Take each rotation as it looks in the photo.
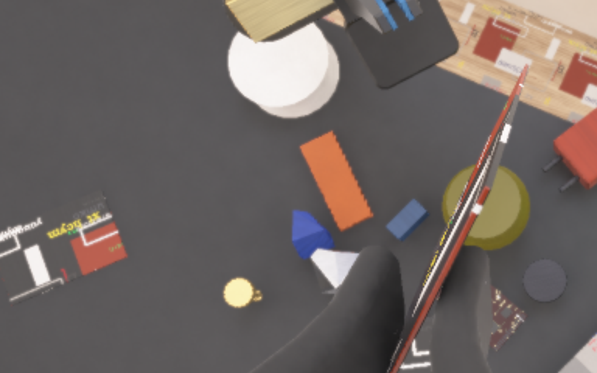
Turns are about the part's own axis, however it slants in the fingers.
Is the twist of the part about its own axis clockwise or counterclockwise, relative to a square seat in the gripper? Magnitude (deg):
28.2° clockwise
